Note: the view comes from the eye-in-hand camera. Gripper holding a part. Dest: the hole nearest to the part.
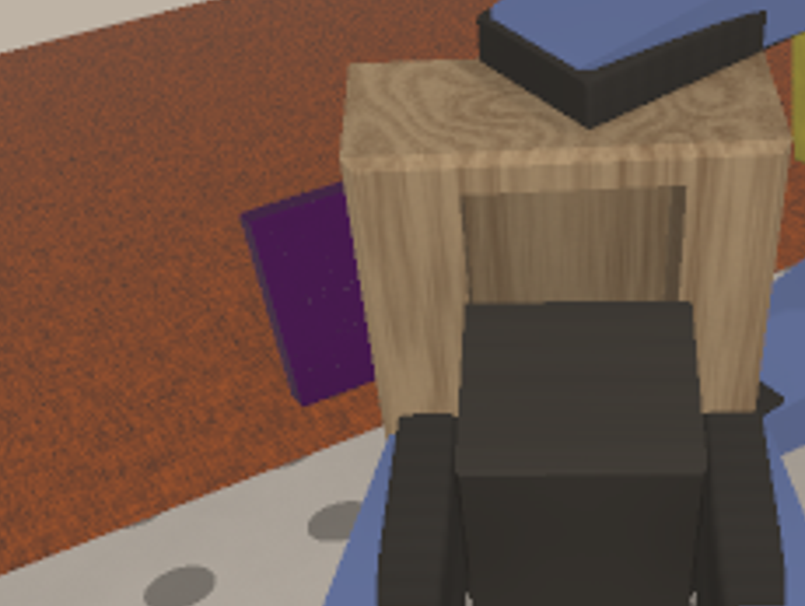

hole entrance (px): [574, 283]
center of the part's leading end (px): [578, 380]
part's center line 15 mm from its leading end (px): [580, 489]
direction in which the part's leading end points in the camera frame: [-0.01, -0.80, 0.60]
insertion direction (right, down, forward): [-0.06, -0.76, 0.65]
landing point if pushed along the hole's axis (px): [571, 318]
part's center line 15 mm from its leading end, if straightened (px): [588, 482]
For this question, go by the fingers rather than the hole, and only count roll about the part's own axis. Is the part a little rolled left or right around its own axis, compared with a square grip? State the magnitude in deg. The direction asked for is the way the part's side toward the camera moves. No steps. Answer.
0°
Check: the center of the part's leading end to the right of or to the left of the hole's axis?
left
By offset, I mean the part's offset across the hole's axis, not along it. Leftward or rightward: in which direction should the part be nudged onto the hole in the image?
Rightward
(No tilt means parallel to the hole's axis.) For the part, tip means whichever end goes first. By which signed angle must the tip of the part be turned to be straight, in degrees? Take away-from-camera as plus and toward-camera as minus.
+4°
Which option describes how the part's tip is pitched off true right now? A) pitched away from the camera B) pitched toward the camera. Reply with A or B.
B
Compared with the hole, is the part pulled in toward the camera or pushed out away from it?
Pushed out
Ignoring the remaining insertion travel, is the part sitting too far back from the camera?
Yes.
